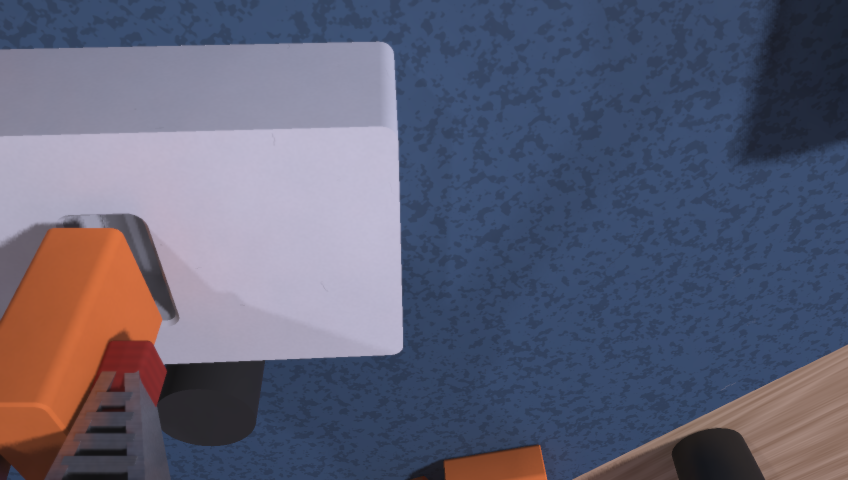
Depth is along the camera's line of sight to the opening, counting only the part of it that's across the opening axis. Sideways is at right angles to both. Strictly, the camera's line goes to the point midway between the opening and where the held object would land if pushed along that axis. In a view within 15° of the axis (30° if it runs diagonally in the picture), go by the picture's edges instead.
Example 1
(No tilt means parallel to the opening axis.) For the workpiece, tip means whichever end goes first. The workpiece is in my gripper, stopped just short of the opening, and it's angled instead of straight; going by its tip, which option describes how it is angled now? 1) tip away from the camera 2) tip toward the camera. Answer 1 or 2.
2
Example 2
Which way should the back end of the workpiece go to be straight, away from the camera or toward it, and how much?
Toward the camera, 6 degrees.
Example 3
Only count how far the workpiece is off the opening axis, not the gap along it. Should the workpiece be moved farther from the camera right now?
Yes
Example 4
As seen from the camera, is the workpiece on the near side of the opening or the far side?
near
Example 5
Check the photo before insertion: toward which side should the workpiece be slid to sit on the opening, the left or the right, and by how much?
The right, 2.1 mm
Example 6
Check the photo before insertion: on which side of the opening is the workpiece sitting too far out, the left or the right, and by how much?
The left, 2.1 mm
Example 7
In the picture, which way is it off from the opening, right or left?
left
